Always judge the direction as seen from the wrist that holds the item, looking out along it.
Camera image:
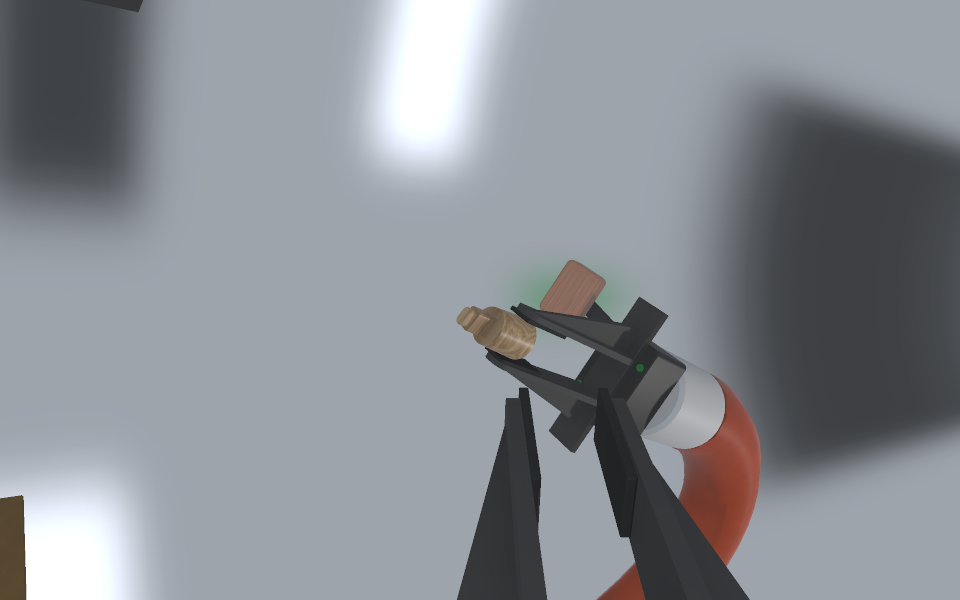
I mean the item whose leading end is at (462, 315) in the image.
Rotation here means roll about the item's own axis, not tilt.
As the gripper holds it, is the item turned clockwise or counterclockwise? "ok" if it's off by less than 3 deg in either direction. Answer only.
counterclockwise
